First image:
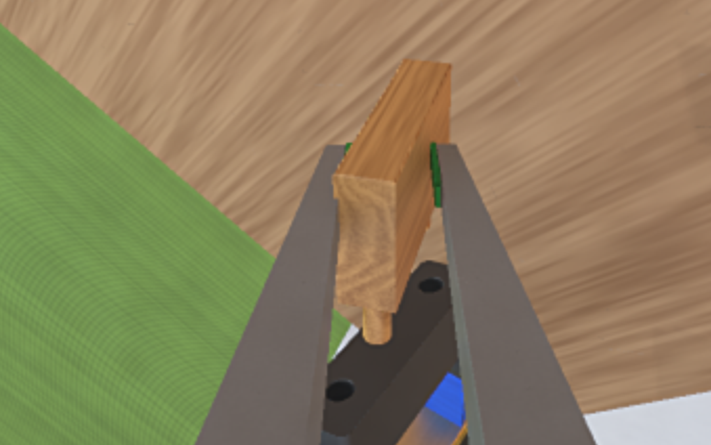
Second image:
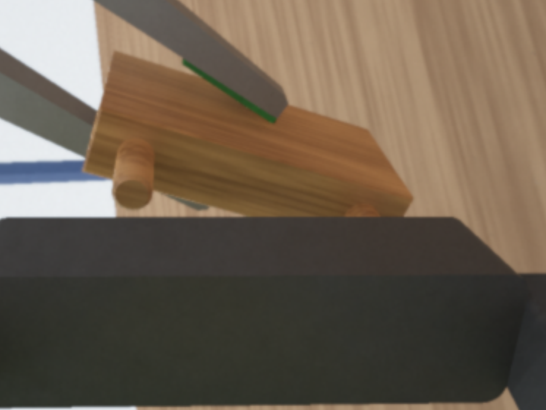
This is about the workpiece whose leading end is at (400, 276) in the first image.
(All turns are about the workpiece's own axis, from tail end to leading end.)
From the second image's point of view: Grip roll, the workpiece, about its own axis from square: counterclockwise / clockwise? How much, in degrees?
15 degrees counterclockwise
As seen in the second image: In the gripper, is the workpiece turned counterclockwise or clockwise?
counterclockwise
